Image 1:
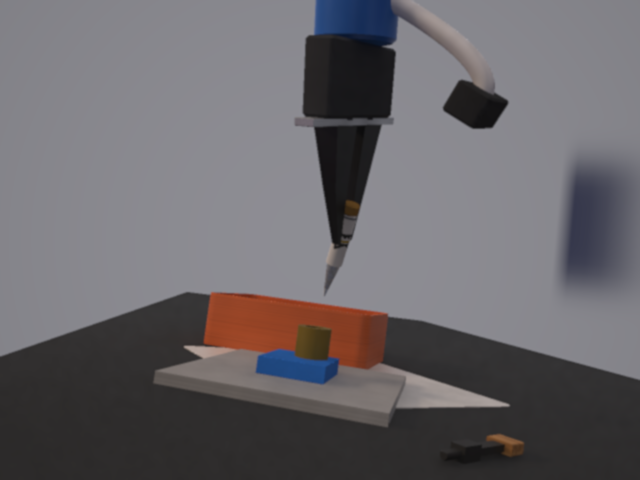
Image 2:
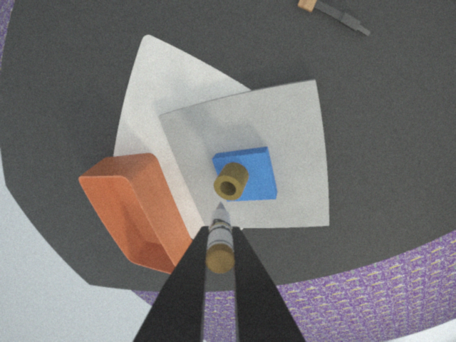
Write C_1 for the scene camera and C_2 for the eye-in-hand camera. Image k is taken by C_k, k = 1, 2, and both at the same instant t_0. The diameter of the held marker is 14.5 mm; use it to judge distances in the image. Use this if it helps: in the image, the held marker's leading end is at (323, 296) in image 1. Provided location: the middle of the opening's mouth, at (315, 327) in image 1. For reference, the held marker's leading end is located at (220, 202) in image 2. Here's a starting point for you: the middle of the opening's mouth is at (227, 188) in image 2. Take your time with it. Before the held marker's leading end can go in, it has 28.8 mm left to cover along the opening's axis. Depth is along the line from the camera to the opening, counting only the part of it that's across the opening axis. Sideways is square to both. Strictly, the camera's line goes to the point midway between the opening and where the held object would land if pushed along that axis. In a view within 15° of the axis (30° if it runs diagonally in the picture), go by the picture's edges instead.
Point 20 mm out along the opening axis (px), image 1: (317, 304)
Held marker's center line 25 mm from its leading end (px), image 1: (331, 271)
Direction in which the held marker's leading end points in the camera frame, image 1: [-0.26, 0.89, 0.38]
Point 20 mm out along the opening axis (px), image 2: (221, 201)
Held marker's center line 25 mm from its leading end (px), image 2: (220, 213)
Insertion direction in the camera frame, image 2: [0.31, -0.51, 0.80]
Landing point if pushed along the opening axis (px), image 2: (230, 183)
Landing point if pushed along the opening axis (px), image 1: (319, 328)
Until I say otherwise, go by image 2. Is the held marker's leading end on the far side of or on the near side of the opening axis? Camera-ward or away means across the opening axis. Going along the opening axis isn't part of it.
Near side
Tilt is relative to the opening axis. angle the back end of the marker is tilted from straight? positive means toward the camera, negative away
+27°
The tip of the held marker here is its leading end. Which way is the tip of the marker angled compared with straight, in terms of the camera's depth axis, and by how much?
Away from the camera, 27°
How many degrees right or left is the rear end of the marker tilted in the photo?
9° right.
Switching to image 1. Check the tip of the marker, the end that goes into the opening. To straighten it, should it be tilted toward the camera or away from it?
Toward the camera
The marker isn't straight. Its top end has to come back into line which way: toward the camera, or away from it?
away
